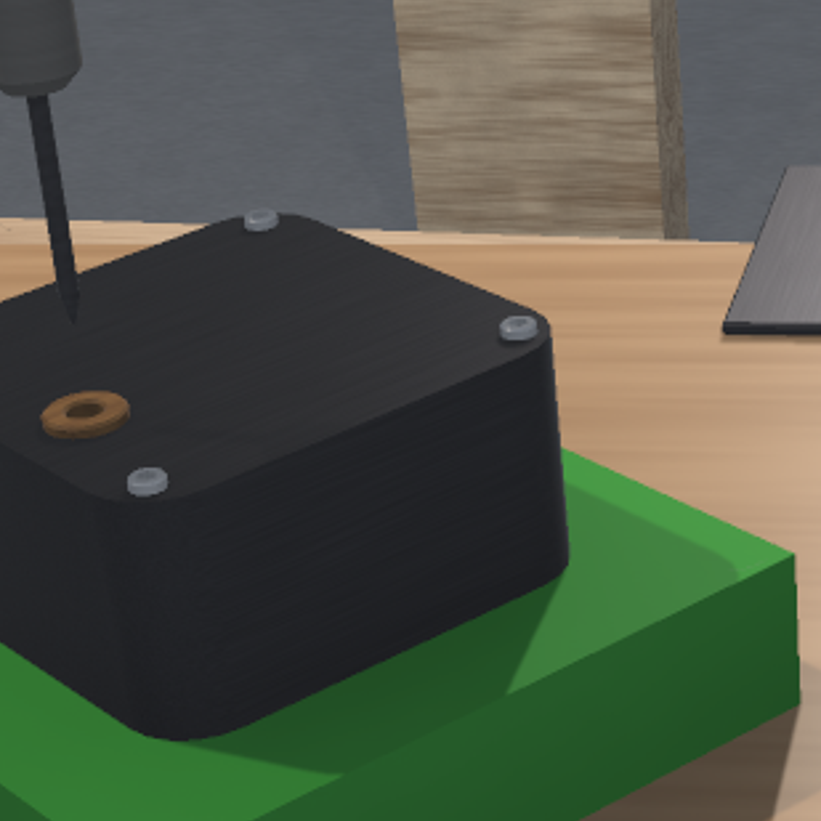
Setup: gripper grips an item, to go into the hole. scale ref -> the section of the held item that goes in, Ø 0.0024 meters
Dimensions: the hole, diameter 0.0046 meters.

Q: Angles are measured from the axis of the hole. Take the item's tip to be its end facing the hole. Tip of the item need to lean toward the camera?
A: No
